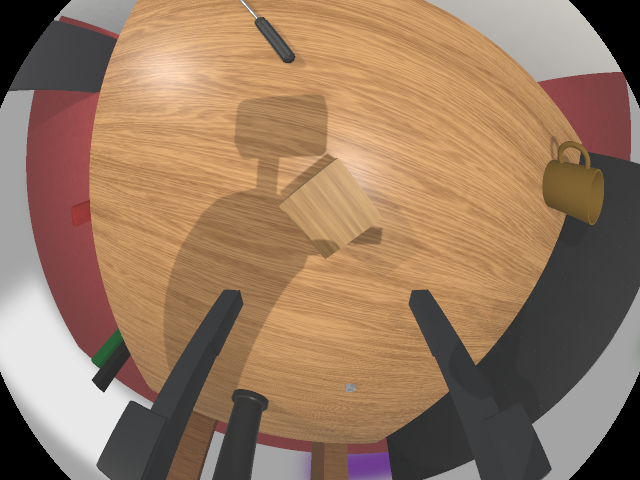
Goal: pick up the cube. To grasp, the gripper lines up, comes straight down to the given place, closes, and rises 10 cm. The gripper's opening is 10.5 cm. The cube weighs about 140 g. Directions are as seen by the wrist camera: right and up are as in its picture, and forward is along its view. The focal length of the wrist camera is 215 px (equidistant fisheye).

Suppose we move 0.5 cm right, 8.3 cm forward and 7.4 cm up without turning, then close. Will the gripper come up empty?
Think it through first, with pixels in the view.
Open fingertips: [275, 201] and [380, 201]
Their height above the table: 2.5 cm
Way in: clear.
The fingers overlap it by 3.7 cm from their tips.
Width at the pads: 8.3 cm
Once gripped, the pads press on it about 15° from head-on.
Weight: about 140 g
Center of mass: [330, 203], 0.5 cm horizontally from the middle of where it's gripped
The pads can hold that.
Answer: No

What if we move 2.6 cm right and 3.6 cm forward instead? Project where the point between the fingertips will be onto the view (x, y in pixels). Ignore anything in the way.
[358, 286]

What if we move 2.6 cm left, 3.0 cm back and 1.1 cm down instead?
[272, 336]
